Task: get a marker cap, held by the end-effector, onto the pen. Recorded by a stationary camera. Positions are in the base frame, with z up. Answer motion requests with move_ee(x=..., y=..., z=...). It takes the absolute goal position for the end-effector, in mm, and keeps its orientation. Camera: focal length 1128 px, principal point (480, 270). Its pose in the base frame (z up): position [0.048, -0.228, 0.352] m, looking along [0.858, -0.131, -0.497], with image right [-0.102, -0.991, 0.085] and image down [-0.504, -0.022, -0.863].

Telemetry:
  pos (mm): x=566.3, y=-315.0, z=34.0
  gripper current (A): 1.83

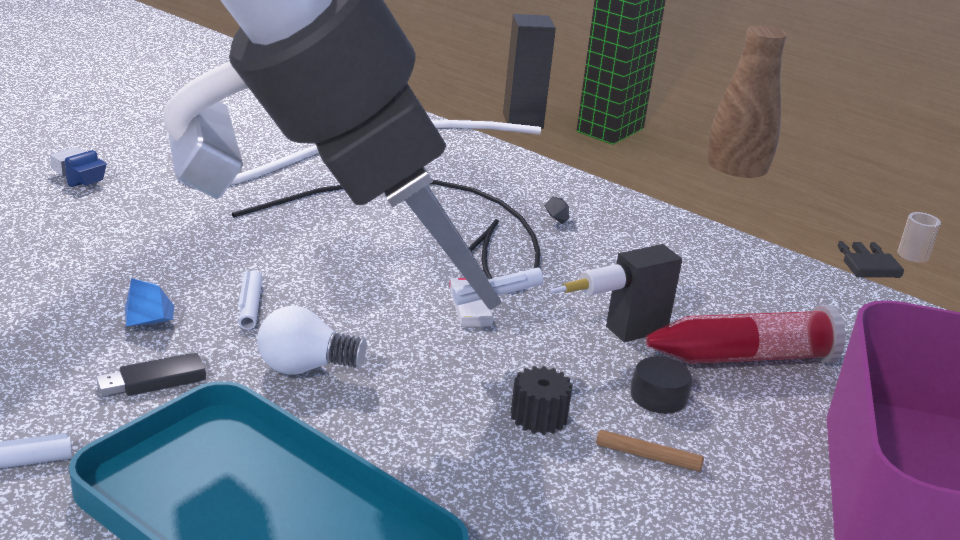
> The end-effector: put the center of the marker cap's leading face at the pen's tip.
move_ee(x=557.8, y=-319.9, z=29.3)
